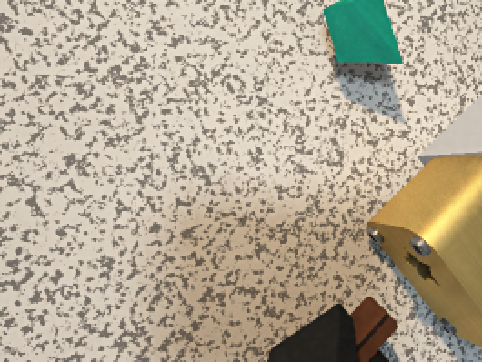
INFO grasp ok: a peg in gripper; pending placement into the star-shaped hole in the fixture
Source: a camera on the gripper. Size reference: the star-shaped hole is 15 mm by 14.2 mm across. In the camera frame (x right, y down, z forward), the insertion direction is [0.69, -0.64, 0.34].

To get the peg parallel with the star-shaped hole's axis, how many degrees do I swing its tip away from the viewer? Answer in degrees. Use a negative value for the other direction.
7
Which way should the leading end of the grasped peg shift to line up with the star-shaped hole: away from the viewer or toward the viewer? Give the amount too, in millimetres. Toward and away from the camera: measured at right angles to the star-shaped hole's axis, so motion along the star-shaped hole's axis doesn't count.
away, 1.6 mm
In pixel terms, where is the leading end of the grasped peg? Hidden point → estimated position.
(383, 308)
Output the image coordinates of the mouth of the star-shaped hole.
(419, 268)
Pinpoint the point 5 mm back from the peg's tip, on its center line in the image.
(370, 322)
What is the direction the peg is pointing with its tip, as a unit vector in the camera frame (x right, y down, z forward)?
[0.69, -0.69, 0.23]
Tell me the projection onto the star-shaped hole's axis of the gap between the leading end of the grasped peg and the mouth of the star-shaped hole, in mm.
16.1 mm
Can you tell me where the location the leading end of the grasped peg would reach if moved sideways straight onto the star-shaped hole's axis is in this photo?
(382, 309)
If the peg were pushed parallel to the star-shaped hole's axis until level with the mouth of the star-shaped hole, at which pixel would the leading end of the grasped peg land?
(421, 267)
